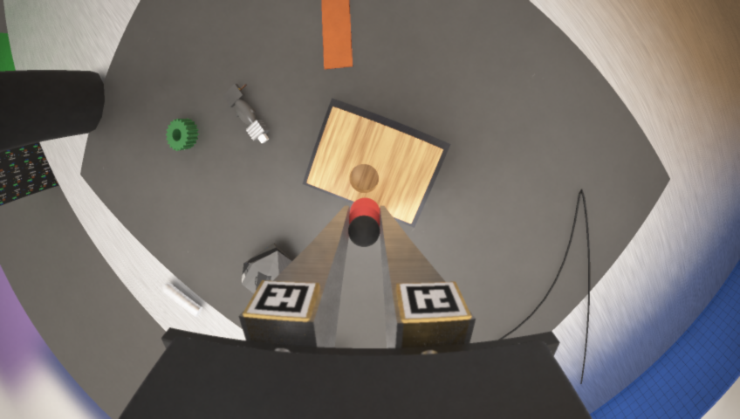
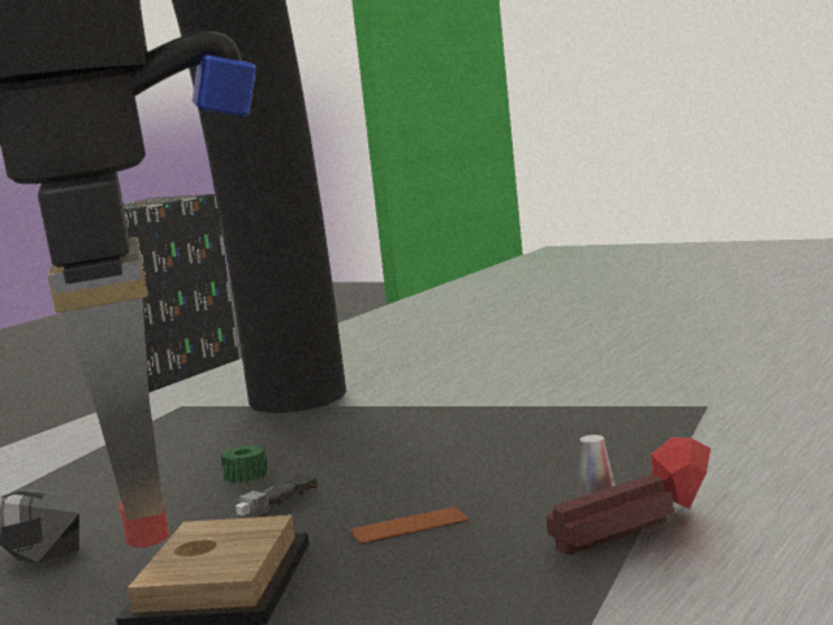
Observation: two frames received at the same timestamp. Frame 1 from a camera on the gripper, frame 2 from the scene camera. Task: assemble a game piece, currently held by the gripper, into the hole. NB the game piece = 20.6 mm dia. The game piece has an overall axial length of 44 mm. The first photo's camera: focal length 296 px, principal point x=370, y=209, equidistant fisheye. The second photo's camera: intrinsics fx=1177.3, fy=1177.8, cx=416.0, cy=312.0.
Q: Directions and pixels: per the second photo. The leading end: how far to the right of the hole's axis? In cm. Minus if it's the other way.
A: -2.13
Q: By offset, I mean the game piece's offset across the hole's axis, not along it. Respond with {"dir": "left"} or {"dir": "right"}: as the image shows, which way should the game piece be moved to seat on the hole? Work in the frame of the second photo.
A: {"dir": "right"}
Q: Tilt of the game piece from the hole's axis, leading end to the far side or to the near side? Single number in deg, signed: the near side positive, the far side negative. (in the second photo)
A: -5
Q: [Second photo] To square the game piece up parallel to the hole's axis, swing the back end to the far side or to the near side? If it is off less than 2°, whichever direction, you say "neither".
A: far side
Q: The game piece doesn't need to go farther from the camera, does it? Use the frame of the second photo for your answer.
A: Yes, it does.
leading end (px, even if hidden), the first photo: x=365, y=211
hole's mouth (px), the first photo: x=364, y=178
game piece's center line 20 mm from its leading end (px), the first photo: x=364, y=222
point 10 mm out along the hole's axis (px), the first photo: x=362, y=181
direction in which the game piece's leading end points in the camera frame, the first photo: [0.00, -0.31, 0.95]
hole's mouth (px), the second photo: x=195, y=548
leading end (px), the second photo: x=148, y=538
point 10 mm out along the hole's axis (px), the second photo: x=192, y=528
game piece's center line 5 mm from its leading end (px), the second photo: x=146, y=528
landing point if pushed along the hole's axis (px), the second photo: x=151, y=557
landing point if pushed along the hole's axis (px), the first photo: x=366, y=207
